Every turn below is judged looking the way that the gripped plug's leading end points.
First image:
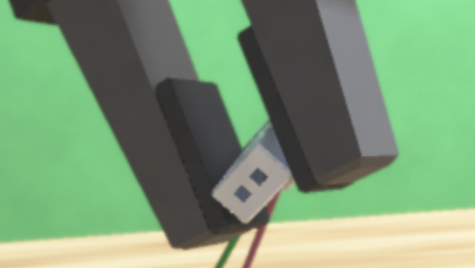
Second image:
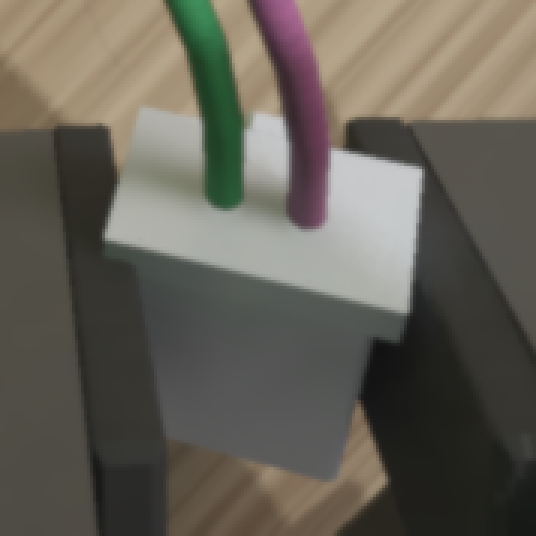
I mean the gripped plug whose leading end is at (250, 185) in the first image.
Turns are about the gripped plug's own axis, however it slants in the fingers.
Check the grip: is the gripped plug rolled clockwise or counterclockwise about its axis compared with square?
Clockwise
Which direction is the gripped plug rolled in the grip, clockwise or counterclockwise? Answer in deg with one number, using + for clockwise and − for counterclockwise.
18
